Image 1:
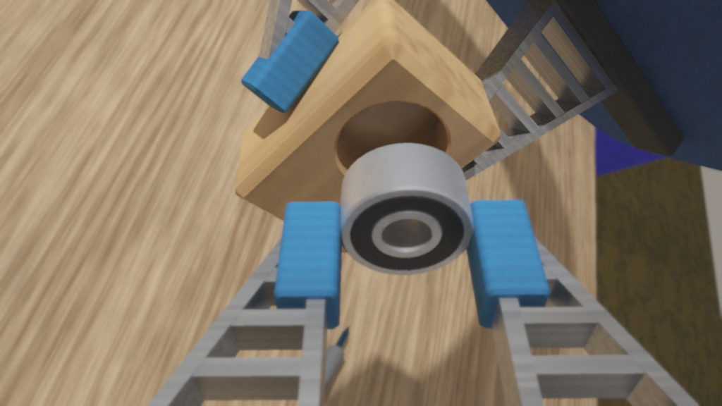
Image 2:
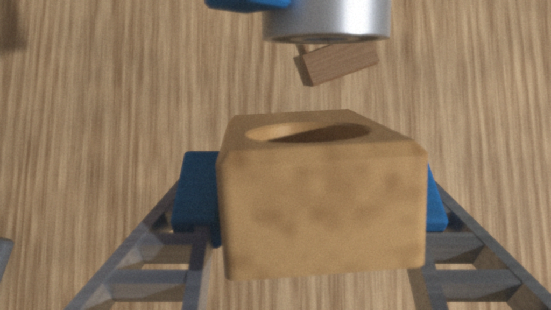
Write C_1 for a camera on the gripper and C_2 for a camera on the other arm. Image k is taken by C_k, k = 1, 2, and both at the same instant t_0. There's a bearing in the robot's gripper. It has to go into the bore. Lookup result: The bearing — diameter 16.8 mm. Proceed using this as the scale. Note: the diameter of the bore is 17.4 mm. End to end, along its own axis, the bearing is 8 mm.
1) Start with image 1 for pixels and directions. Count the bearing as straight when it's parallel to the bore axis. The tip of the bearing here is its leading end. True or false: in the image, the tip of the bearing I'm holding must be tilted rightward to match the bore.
False

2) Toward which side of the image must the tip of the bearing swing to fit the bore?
Left

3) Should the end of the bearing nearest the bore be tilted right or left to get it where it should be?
left

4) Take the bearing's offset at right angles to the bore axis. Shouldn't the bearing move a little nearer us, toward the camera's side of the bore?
No

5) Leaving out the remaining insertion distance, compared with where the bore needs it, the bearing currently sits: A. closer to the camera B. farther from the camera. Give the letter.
A
